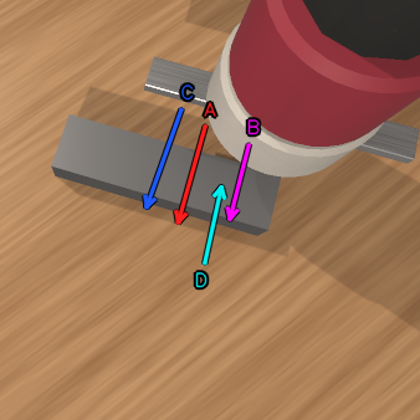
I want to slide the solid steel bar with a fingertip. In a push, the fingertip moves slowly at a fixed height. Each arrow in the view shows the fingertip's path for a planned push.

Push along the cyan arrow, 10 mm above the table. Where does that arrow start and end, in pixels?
From (204, 263) to (221, 186)

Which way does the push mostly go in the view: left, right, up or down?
up

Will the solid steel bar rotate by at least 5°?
Yes
